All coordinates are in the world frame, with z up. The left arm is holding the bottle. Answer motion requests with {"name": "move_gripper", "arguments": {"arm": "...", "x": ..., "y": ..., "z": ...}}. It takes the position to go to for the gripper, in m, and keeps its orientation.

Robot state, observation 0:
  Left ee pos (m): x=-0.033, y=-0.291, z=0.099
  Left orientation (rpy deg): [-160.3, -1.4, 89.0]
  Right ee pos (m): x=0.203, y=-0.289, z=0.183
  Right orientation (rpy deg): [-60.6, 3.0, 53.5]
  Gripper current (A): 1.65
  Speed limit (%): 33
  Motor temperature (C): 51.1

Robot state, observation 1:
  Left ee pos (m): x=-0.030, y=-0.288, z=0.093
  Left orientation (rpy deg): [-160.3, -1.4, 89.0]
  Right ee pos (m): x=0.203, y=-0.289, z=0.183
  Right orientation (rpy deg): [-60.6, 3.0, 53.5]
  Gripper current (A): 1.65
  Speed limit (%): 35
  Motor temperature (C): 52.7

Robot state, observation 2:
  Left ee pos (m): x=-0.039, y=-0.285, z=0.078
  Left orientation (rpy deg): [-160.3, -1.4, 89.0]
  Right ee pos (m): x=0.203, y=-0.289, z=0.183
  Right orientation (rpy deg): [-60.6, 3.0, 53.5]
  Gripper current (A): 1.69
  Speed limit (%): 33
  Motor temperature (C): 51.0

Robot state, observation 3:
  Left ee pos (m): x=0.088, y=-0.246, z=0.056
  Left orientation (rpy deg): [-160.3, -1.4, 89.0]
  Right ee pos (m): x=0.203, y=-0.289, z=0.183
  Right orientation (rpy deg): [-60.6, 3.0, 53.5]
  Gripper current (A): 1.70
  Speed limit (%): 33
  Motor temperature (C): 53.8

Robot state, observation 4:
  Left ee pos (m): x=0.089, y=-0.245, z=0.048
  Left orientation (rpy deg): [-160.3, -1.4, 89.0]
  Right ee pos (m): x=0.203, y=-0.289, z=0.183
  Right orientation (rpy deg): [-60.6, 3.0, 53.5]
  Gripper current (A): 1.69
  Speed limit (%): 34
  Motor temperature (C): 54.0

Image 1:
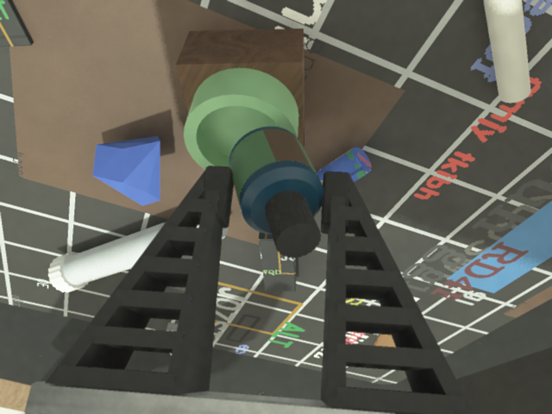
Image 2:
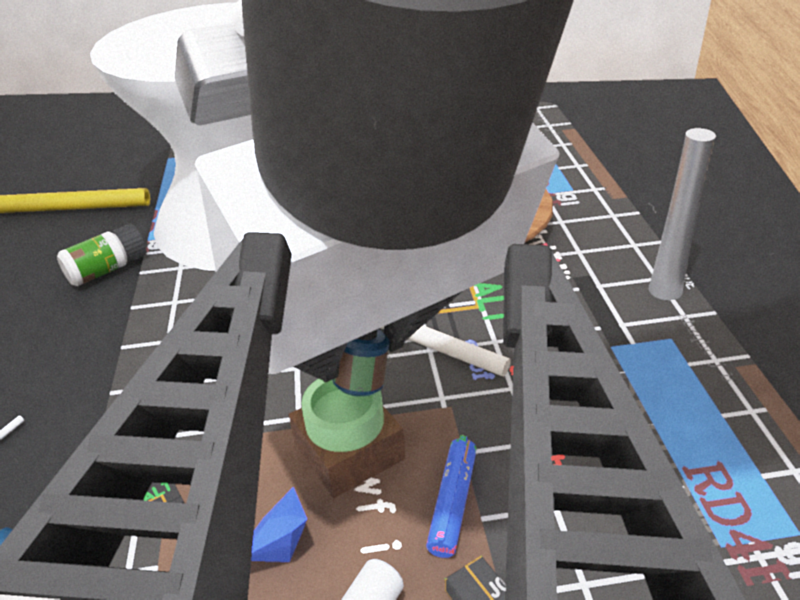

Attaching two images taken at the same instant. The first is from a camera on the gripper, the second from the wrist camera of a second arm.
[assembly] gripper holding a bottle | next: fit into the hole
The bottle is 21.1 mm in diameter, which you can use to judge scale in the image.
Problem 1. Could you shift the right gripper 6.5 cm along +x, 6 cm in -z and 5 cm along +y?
{"name": "move_gripper", "arguments": {"arm": "right", "x": 0.268, "y": -0.239, "z": 0.123}}

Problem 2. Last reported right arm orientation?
[-60.6, 3.0, 53.5]
